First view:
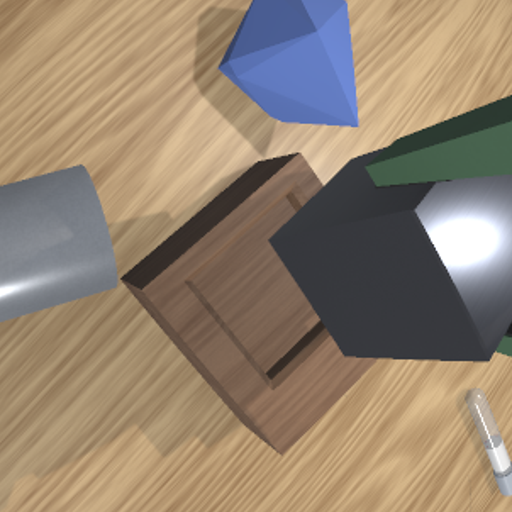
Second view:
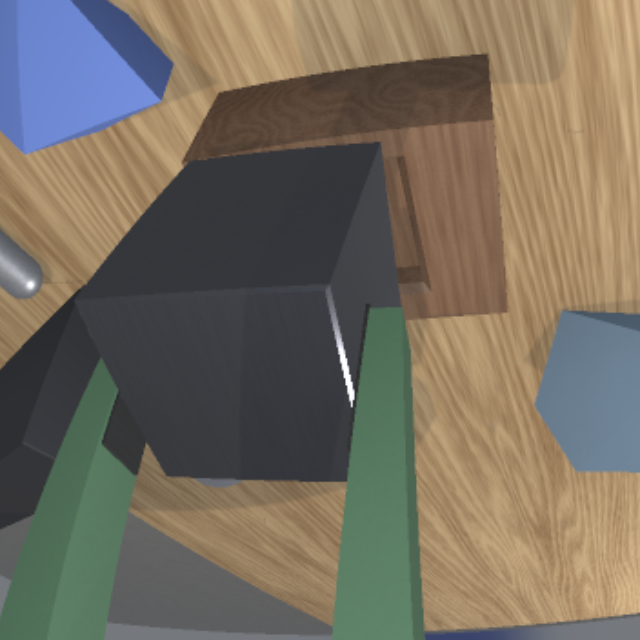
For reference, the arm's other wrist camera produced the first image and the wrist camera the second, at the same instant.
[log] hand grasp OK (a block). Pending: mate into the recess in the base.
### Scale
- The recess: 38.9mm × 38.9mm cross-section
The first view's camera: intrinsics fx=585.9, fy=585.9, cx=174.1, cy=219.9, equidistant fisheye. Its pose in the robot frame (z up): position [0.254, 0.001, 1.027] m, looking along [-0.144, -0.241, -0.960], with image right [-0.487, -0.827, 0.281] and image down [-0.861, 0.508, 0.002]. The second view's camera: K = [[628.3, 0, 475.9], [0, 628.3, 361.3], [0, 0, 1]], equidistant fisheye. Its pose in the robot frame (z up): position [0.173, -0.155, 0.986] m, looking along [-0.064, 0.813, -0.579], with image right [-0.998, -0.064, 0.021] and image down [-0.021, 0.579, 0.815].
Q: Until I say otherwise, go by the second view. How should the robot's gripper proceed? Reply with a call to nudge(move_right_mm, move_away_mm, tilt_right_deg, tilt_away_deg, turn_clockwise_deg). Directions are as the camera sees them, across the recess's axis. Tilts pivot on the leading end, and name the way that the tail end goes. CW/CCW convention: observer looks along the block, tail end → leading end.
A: nudge(6.5, 13.6, 6, 12, -3)
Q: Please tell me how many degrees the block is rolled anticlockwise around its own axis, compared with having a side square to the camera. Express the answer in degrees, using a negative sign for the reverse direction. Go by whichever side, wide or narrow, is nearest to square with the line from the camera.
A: +33
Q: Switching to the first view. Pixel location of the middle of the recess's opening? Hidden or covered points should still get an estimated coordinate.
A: [285, 287]
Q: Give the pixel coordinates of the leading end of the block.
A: [348, 255]
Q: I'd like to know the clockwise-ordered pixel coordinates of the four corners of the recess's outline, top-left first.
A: [193, 281], [294, 190], [364, 292], [274, 382]
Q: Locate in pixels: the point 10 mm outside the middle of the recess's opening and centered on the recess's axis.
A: [302, 291]
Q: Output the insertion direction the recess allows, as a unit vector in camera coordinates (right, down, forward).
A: [-0.28, 0.00, 0.96]
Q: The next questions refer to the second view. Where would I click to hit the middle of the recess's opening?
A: [328, 239]
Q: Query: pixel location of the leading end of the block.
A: [299, 236]
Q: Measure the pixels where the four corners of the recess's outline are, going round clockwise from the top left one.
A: [224, 187], [395, 163], [423, 287], [277, 300]
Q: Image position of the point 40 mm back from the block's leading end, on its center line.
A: [240, 370]
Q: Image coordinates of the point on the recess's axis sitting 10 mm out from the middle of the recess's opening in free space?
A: [322, 270]
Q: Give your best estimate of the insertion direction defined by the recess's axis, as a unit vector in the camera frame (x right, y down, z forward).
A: [-0.02, -0.82, 0.58]
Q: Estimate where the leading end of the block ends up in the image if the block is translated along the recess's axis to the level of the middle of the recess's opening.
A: [310, 190]
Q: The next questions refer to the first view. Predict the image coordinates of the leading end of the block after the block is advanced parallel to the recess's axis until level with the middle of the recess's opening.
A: [320, 252]
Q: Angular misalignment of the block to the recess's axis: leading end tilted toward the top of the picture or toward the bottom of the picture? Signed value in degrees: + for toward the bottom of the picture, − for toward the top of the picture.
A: +10
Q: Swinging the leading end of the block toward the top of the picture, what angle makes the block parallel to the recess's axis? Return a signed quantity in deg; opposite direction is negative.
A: +10
